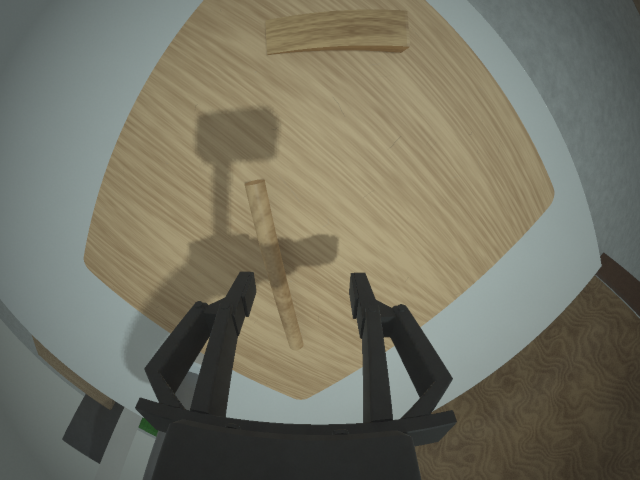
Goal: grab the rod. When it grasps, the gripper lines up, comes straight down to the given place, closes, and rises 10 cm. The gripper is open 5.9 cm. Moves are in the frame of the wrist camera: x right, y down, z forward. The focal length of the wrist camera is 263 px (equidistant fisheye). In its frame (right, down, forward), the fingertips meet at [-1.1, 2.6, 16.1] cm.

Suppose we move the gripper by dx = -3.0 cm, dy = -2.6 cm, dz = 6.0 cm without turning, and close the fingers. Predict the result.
It's held firmly, and lifts cleanly.

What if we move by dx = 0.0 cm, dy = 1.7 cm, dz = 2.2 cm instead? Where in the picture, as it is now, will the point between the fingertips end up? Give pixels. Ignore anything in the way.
[304, 300]

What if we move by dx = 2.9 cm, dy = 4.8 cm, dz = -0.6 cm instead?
[348, 357]

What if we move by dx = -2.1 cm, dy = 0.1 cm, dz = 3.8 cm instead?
[278, 275]

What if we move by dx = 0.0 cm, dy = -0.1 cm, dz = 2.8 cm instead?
[304, 274]
